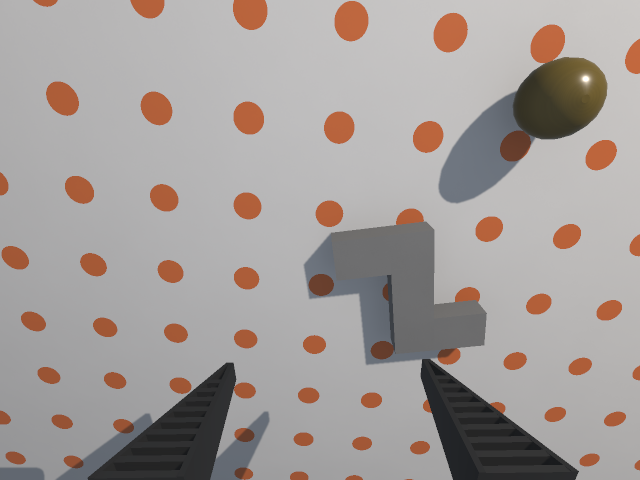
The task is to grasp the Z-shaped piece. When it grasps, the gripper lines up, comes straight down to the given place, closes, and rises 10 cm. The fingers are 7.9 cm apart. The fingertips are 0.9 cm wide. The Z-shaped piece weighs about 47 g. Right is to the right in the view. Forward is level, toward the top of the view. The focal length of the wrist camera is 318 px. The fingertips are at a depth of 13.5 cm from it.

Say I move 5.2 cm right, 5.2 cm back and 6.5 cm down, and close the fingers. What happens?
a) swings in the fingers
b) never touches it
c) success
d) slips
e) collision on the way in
b

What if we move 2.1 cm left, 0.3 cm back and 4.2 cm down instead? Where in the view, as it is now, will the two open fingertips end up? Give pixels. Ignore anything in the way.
[217, 316] and [360, 313]

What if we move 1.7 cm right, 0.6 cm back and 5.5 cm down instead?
[288, 308] and [422, 305]

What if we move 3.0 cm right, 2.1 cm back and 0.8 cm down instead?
[306, 393] and [474, 390]

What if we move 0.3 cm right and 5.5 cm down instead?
[263, 300] and [399, 297]

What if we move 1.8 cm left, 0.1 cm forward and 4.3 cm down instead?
[221, 310] and [365, 307]

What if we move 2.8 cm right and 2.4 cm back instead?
[302, 411] and [478, 408]
